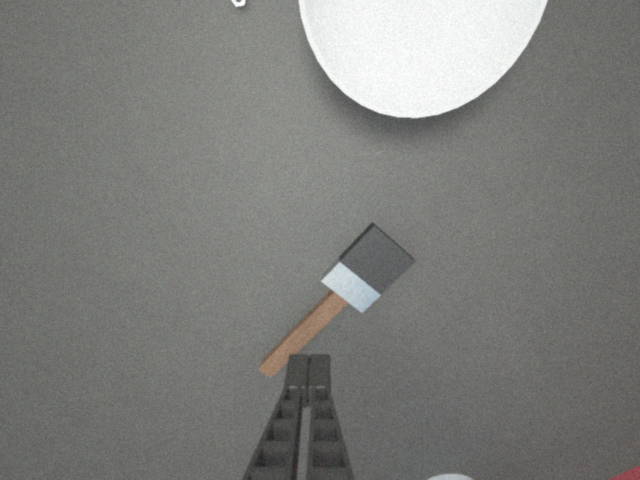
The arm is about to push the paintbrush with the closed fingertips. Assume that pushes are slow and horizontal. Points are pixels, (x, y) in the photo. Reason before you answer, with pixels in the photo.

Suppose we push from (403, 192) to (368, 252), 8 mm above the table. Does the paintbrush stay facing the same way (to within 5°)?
Center of mass: (339, 296)
Looking along the push, its line passes 3 mm left of the center of mass.
That leaves almost no lever to turn it.
Answer: Yes.
